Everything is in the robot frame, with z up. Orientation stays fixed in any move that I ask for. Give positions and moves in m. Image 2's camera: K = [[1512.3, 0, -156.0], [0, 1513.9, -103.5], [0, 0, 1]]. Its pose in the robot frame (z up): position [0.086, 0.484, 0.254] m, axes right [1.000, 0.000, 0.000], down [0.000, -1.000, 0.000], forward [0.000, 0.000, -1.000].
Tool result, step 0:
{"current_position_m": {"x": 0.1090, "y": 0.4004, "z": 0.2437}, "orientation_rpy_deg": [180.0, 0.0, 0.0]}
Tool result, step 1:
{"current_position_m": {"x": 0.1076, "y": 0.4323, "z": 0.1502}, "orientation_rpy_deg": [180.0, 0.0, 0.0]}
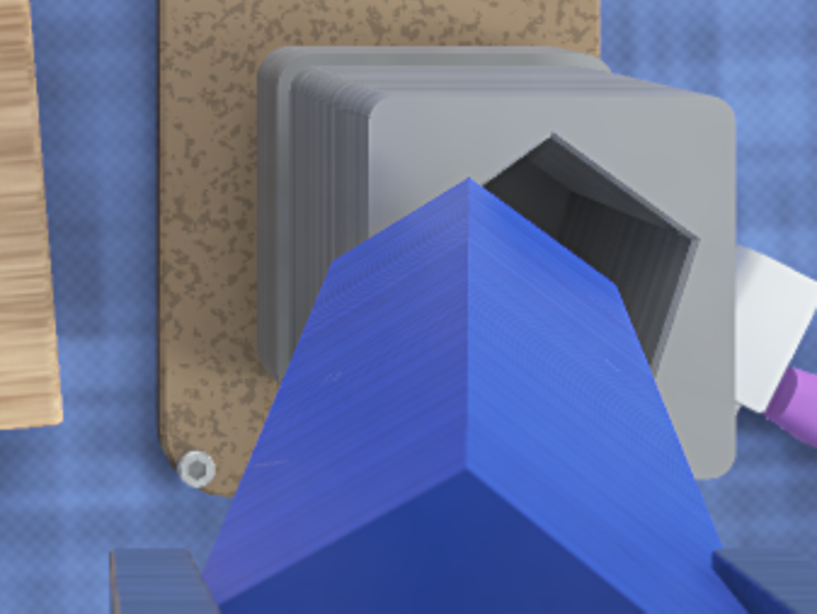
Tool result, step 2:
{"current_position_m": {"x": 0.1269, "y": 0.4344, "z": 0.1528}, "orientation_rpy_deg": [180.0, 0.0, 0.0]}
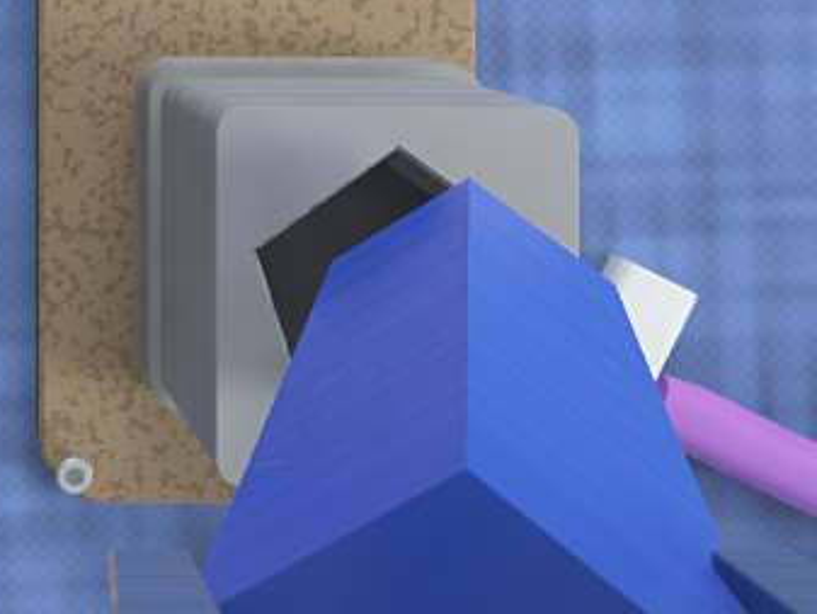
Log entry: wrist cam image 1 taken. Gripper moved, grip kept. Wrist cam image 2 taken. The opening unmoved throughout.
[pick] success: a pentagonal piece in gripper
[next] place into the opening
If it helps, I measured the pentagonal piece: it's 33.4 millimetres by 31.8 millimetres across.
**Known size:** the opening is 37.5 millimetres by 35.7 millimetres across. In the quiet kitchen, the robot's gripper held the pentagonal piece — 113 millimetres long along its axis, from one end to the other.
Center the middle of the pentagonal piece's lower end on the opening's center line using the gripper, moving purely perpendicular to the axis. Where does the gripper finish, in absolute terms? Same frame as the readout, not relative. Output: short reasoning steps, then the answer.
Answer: Now at {"x": 0.1269, "y": 0.4344, "z": 0.1528}
Move by {"x": -0.0057, "y": -0.0002, "z": 0.0000}
x: 0.1269 - 0.0057 = 0.1212
y: 0.4344 - 0.0002 = 0.4342
z: 0.1528 + 0.0000 = 0.1528
Answer: {"x": 0.1212, "y": 0.4342, "z": 0.1528}

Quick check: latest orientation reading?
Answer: [180.0, 0.0, 0.0]

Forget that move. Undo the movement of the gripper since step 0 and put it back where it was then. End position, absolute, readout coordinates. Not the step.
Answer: {"x": 0.1090, "y": 0.4004, "z": 0.2437}
